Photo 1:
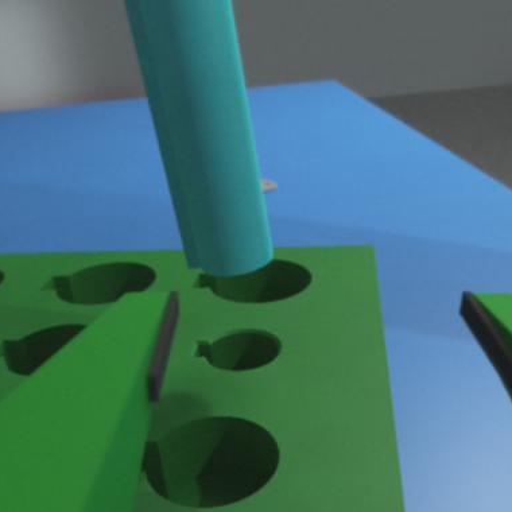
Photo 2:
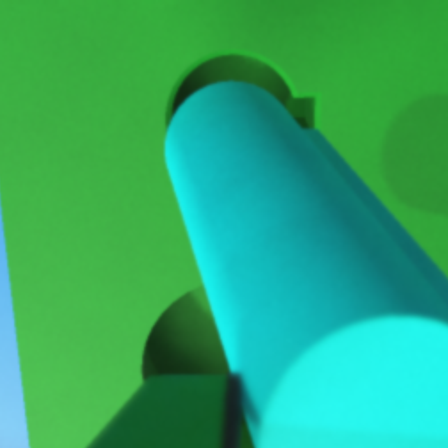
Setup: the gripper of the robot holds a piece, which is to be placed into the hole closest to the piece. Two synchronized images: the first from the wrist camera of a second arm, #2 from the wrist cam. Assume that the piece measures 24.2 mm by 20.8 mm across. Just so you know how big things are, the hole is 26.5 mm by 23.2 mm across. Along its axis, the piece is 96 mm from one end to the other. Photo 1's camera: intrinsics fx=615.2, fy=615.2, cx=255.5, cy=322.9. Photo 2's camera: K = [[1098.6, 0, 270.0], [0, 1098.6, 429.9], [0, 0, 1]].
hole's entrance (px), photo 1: (241, 348)
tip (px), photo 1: (236, 260)
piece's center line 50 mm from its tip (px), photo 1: (199, 74)
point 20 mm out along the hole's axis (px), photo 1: (236, 291)
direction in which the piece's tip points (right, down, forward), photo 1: [0.17, 0.87, 0.47]
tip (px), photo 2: (231, 149)
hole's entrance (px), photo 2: (234, 121)
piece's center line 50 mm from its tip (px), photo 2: (287, 253)
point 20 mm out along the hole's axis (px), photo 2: (238, 147)
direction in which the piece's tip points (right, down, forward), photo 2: [-0.16, -0.47, 0.87]
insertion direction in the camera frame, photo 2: [-0.07, -0.47, 0.88]
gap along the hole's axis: 31 mm
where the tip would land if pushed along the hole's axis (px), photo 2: (225, 107)
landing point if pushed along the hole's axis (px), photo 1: (245, 352)

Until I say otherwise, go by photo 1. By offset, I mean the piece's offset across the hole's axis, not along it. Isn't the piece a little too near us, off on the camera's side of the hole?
Yes

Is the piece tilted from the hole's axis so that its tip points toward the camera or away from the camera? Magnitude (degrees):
toward, 1°

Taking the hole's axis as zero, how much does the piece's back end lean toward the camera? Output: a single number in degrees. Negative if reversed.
-1

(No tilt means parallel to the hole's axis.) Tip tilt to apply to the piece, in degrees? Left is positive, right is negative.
+5°

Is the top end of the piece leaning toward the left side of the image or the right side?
Left side
